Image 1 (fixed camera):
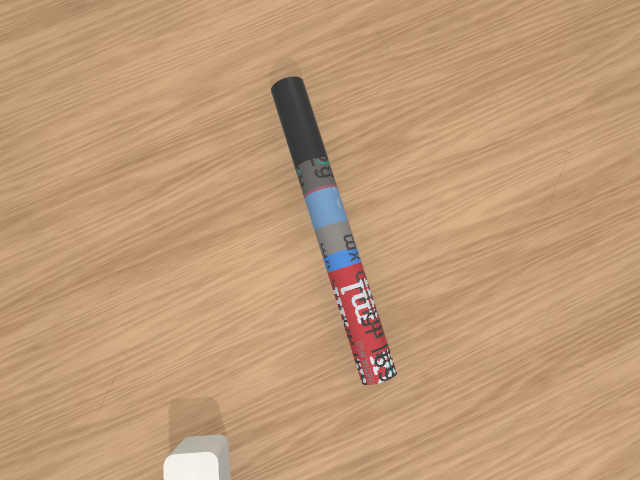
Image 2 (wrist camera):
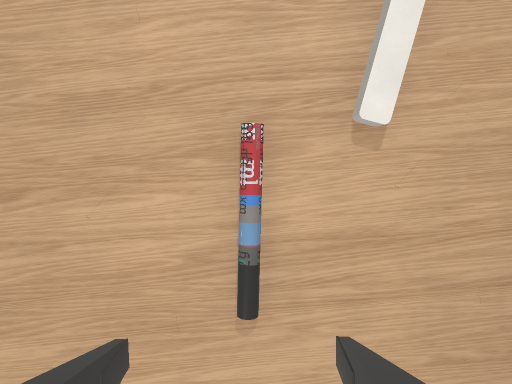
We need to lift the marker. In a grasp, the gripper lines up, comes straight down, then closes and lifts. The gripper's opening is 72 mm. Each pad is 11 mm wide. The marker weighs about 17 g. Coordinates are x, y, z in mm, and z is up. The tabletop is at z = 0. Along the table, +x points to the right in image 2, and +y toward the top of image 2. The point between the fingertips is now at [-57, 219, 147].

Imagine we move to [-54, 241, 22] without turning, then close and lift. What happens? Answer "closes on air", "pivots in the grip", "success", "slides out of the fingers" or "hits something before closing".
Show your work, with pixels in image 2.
Open fingertips: [195, 226] and [300, 224]
Their height above the table: 22 mm
Way in: clear.
Between the pads: nothing. They close 6 mm short of it.
Answer: closes on air

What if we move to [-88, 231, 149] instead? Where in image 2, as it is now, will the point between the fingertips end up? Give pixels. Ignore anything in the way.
[140, 322]

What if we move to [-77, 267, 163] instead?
[157, 225]

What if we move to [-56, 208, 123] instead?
[237, 347]

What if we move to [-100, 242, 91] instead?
[153, 248]

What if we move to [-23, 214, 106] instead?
[310, 315]

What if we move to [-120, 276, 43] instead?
[140, 174]

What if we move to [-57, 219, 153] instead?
[231, 360]
